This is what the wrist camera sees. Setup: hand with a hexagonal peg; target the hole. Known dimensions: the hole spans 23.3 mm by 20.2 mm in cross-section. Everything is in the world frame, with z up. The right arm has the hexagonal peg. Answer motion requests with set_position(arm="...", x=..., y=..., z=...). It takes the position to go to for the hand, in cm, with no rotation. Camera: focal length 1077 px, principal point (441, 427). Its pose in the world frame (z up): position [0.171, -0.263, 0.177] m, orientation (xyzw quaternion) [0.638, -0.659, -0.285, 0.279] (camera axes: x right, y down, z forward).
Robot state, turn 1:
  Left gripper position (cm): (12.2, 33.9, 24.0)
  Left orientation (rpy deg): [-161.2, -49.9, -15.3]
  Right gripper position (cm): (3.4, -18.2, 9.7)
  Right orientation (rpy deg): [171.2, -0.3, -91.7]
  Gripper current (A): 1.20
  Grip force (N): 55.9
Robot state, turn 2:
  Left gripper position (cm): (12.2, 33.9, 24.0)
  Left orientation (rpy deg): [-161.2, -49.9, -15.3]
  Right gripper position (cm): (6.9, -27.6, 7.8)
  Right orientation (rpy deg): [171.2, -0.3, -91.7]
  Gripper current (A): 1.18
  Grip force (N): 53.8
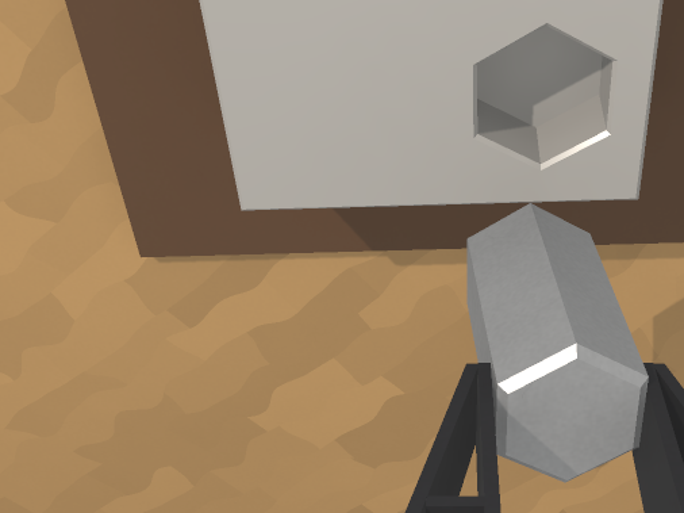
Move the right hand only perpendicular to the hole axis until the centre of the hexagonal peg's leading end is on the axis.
set_position(arm="right", x=8.7, y=-27.9, z=7.8)
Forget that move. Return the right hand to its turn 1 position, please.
set_position(arm="right", x=3.4, y=-18.2, z=9.7)
